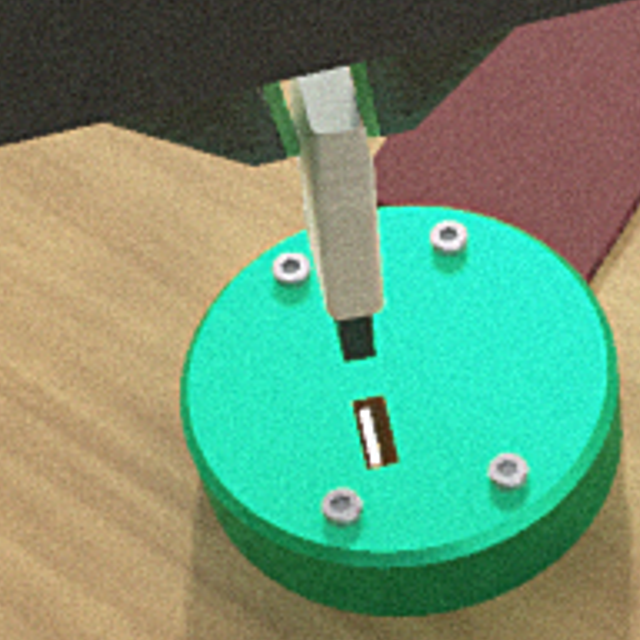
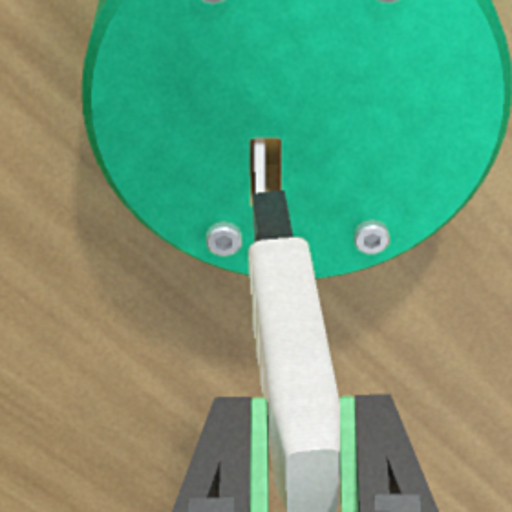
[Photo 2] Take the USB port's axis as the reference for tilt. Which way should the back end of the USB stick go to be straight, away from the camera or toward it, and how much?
Toward the camera, 3 degrees.

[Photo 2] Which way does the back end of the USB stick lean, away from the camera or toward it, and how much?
Away from the camera, 3 degrees.

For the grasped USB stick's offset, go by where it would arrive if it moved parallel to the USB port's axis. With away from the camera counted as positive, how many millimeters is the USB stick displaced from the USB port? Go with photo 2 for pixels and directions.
-4.0 mm

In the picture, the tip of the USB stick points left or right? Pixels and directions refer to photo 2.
left

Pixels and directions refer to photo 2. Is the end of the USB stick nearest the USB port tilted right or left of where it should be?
left
